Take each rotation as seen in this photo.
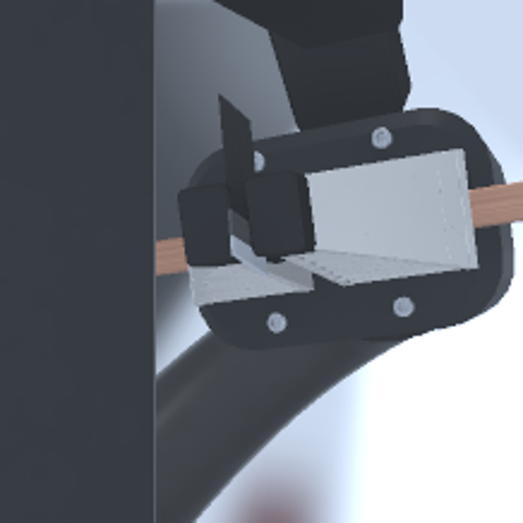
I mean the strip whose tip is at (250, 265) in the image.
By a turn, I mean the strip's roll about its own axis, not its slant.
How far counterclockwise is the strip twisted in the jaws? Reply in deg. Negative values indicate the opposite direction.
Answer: 14
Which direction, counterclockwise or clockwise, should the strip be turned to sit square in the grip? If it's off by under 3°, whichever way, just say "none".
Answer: Clockwise
